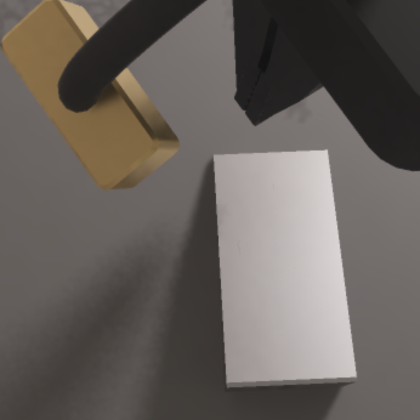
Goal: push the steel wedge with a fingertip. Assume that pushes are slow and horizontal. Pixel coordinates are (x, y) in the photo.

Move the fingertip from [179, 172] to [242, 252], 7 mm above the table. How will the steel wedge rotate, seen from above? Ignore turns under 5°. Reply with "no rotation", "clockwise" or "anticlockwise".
clockwise
